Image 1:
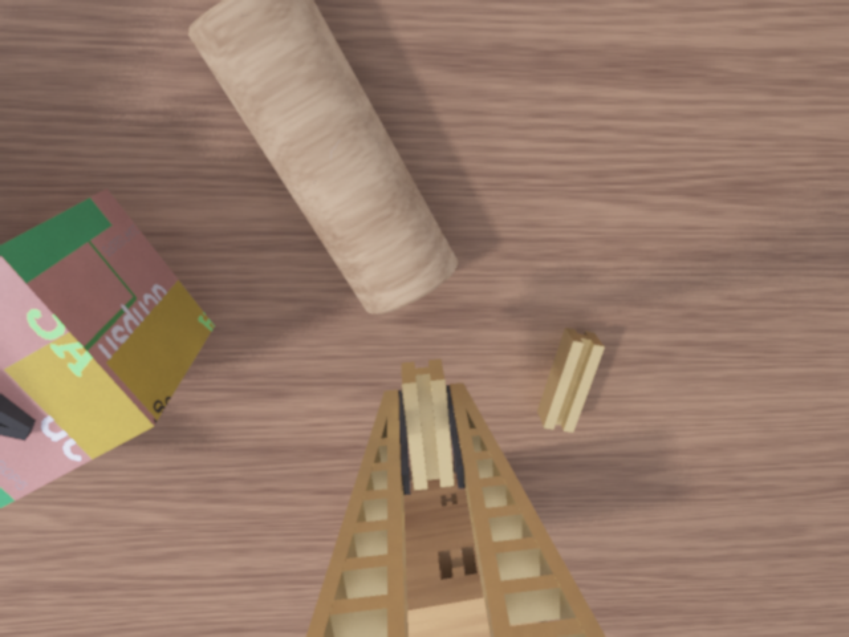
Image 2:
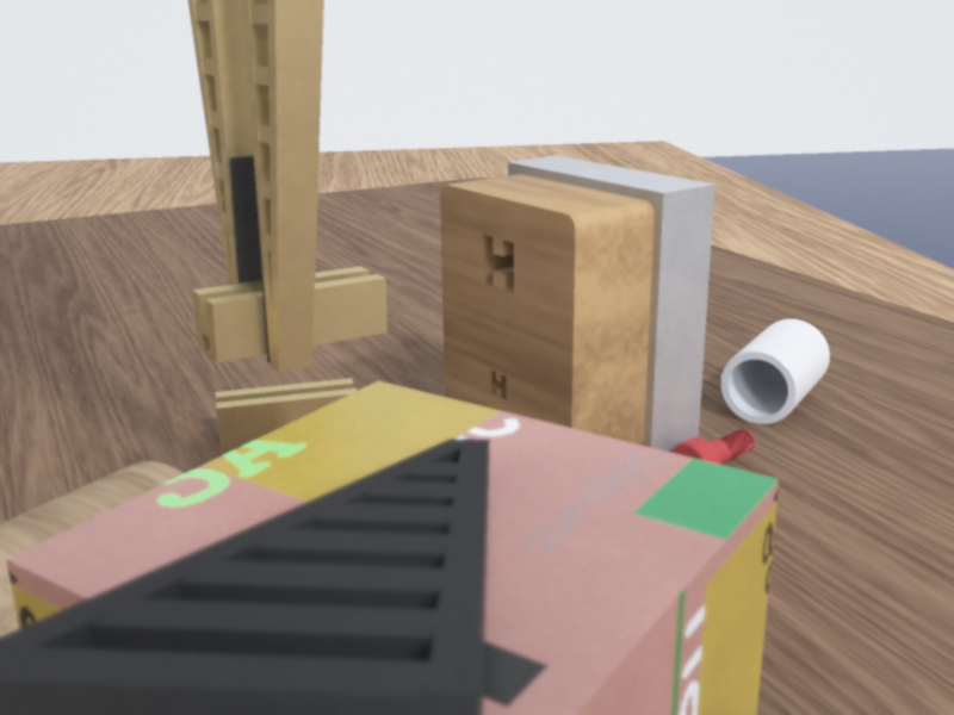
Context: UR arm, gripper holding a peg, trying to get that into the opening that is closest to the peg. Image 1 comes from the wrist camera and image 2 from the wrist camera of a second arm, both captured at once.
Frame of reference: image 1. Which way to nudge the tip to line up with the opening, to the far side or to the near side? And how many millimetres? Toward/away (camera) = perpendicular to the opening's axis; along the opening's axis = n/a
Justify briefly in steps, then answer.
Image 1: tip at (432, 475), opening at (457, 562)
Image 2: tip at (373, 298), opening at (497, 263)
Let g be the gap along the axis, d the offset away from image 1's camera, and s the offset to the right in image 1
s ≈ -2.5 mm
In image 1 it looks 25.4 mm out along the axis: 0.7 g + 0.71 d + 0.01 s = 25.4
In image 2 it looks 2.2 mm across the axis (down is positive): 0.96 d - 0.26 s = 2.2
Solving: g = 34.7 mm, d = 1.6 mm
Final answer: near side, 1.6 mm

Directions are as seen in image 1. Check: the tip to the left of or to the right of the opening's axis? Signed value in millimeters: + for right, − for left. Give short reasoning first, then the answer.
Tip at (432, 475), opening at (457, 562)
Gap along the axis ≈ 34.7 mm
Pushed straight in, it lands at (448, 560)
Its miss has a component of 7.7 px left
Scale that way ≈ 3.09 px/mm
Offset = 7.7 / 3.09 = 2.5 mm
Final answer: -2.5

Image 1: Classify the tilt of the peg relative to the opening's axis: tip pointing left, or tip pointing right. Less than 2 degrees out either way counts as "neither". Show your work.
Tip at (432, 475)
30 mm back along its center line: (424, 390)
If it were straight, that would be at (416, 390)
The difference has a component of 7.2 px right
At about 3.55 px/mm, that's 7.2 / 3.55 = 2.0 mm
Its rear end leans asin(2.0 / 30) = 4° that way, so its tip points left
Final answer: left

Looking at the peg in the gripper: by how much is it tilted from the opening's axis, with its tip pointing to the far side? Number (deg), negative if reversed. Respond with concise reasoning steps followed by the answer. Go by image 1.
If it were straight, the peg would be seen about 52° from end-on
It's seen about 51° from end-on
Its rear end leans 52 - 51 = 1° to the near side, so its tip points to the far side
Final answer: 1

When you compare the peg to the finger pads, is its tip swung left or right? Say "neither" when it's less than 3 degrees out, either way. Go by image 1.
neither
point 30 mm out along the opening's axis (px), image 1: (443, 489)
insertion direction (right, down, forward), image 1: [0.15, 0.90, 0.41]
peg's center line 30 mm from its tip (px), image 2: (236, 320)
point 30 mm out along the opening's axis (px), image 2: (386, 285)
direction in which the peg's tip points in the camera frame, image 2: [0.85, -0.17, 0.50]
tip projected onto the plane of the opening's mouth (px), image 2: (504, 272)

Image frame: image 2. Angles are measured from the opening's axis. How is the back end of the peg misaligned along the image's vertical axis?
Tilted up

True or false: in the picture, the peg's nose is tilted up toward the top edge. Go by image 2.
False

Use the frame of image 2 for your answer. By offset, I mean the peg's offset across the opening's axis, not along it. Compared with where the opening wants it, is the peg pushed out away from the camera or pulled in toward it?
Pulled in

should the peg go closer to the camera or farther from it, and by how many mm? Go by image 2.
farther from the camera, 1.9 mm

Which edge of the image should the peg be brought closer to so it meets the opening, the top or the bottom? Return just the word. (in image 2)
top
